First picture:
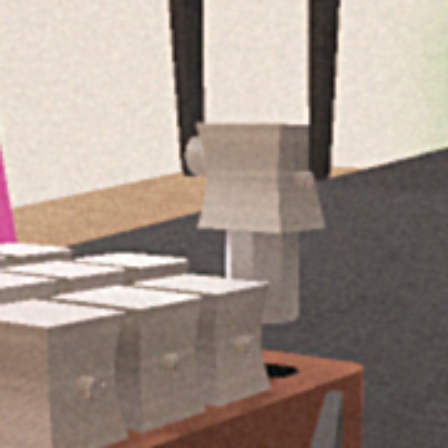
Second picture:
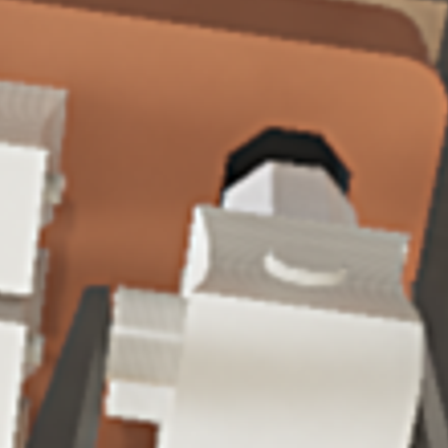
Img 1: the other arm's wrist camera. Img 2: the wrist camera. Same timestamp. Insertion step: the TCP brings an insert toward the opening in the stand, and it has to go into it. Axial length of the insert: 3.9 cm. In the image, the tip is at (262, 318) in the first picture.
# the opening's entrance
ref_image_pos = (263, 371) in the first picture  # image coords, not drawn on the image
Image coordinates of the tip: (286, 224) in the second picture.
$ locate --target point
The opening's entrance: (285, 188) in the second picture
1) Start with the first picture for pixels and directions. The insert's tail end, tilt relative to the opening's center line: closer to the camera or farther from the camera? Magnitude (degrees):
0°
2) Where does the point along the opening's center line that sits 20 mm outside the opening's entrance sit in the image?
(262, 275)
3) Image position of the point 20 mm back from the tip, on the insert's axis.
(262, 220)
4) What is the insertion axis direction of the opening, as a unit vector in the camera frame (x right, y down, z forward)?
[-0.02, 0.98, 0.18]
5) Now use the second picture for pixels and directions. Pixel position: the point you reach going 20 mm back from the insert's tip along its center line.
(291, 300)
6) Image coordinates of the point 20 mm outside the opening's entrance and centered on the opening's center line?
(289, 256)
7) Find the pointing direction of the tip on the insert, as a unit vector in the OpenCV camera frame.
[0.00, -0.33, 0.94]
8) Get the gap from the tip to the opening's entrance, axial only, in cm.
1.1
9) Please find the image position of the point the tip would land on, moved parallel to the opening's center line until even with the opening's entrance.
(284, 188)
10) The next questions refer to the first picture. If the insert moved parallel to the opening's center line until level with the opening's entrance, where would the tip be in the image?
(263, 371)
